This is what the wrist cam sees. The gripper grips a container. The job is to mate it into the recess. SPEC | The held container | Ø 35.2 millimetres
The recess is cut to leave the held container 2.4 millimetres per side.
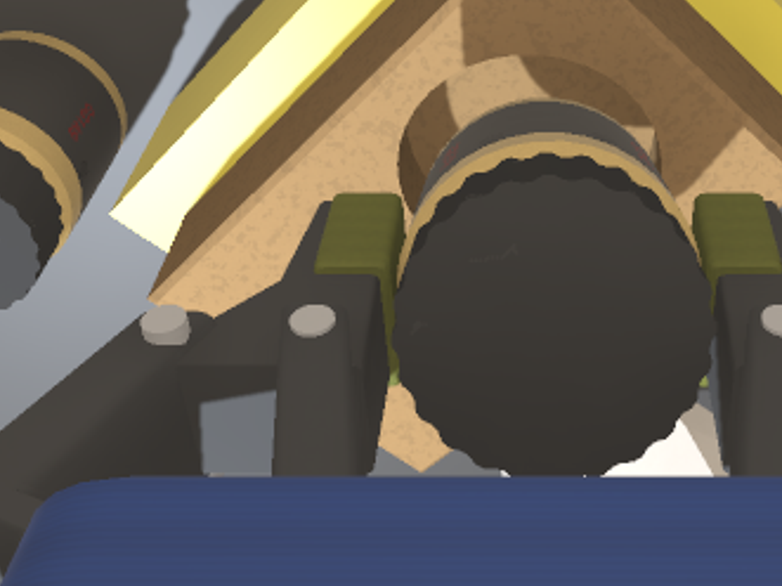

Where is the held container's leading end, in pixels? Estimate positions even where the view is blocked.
(542, 216)
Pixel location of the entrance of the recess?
(529, 173)
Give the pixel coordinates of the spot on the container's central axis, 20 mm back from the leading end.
(546, 254)
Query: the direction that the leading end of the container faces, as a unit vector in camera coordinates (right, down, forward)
[-0.03, -0.25, 0.97]
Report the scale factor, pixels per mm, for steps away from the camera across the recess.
5.5
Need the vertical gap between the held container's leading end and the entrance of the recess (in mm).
9.2 mm
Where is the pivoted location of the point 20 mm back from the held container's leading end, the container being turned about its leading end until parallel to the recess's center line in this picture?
(542, 304)
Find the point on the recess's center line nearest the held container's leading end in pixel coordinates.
(528, 208)
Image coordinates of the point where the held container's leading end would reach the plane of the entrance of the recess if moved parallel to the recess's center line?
(543, 181)
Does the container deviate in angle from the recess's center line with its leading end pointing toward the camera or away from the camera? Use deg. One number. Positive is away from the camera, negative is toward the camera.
21.3
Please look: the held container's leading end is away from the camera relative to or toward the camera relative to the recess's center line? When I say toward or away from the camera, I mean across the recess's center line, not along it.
Away
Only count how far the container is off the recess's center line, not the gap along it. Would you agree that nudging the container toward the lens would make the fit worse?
No
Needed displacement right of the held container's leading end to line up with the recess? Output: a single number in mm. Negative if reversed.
-2.1
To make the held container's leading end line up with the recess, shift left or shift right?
Left
